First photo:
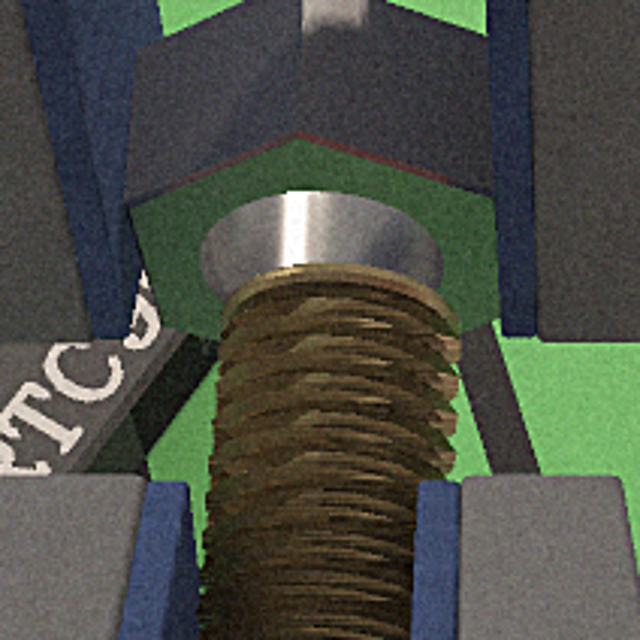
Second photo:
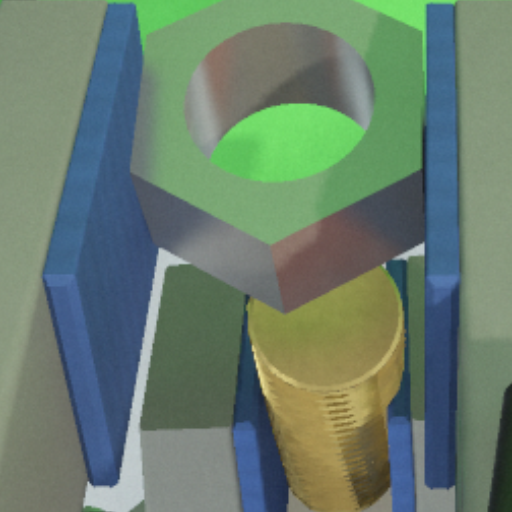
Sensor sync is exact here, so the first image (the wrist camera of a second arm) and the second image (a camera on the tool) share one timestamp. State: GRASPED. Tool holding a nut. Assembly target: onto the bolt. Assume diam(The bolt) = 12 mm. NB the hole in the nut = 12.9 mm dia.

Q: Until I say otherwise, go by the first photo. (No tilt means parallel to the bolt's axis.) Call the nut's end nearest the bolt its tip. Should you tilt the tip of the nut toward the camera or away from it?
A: away

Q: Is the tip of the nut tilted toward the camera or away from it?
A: toward

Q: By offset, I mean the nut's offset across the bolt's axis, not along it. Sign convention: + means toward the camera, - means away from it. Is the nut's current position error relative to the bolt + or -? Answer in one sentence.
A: The error is -.

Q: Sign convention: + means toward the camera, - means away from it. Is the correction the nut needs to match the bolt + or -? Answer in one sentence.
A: The correction is +.

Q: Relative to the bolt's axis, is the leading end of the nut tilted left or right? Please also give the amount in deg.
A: right, 2°
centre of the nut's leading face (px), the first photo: (322, 265)
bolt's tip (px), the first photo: (342, 315)
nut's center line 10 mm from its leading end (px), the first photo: (328, 114)
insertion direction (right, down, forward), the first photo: [-0.03, 0.93, -0.35]
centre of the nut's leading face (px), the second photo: (293, 177)
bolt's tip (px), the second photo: (325, 314)
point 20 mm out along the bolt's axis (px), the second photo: (314, 208)
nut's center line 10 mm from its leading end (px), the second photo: (279, 101)
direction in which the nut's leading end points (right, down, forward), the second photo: [0.04, 0.58, 0.82]
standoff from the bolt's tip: 6.9 mm
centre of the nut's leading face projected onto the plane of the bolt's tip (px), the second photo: (298, 214)
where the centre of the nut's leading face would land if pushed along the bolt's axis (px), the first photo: (313, 384)

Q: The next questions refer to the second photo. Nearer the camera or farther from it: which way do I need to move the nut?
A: Nearer the camera.
